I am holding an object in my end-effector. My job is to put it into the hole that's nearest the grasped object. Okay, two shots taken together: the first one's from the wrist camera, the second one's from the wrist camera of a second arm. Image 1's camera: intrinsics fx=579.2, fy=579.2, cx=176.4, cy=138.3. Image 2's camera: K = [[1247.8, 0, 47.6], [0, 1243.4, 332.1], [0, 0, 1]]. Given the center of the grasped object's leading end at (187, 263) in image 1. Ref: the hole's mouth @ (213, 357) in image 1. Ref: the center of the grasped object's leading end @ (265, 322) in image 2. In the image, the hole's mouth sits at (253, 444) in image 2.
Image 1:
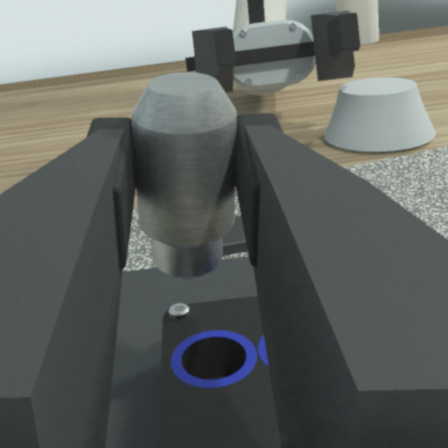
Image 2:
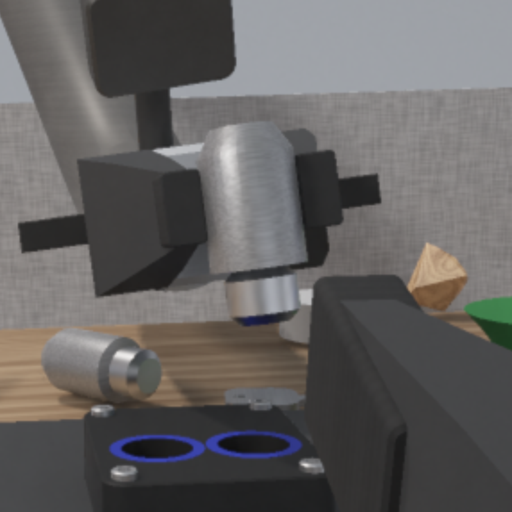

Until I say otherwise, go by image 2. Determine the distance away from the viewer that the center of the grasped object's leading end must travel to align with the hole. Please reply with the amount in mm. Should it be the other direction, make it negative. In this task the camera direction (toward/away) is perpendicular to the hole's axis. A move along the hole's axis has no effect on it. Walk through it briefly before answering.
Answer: Image 2: bottom at (265, 322), hole at (253, 444)
Image 1: bottom at (187, 263), hole at (213, 357)
Let g be the gap along the axis, d the offset away from image 2's camera, and s the offset to the right in image 2
s ≈ 3.0 mm
In image 2 it looks 30.4 mm out along the axis: 0.96 g + 0.28 d = 30.4
In image 1 it looks 23.2 mm out along the axis: 0.79 g - 0.6 d + 0.14 s = 23.2
Solving: g = 30.9 mm, d = 2.7 mm
Answer: -2.7
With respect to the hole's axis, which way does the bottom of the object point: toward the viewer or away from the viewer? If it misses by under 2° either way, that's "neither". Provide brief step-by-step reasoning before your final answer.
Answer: If it were straight, the object would be seen about 79° from end-on
It's seen about 86° from end-on
Its top leans 86 - 79 = 7° away from the viewer, so its bottom points toward the viewer
Answer: toward
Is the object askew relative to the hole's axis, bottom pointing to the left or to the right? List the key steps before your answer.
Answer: Bottom at (265, 322)
30 mm back along its center line: (250, 203)
If it were straight, that would be at (266, 202)
The difference has a component of 15.6 px to the left
At about 4.11 px/mm, that's 15.6 / 4.11 = 3.8 mm
Its top leans asin(3.8 / 30) = 7° that way, so its bottom points to the right
Answer: right
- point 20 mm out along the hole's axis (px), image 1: (205, 294)
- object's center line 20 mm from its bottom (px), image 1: (185, 196)
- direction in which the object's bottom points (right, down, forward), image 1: [0.03, 0.91, 0.42]
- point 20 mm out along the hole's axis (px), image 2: (253, 367)
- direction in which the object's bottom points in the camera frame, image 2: [0.14, 0.99, 0.06]
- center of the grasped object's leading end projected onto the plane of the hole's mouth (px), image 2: (265, 441)
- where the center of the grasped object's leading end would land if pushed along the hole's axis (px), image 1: (201, 363)
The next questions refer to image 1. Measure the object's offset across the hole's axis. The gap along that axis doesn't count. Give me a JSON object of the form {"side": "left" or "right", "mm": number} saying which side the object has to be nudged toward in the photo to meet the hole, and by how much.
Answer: {"side": "right", "mm": 3.6}
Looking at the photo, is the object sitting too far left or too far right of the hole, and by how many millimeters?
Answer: Too far left, 3.6 mm
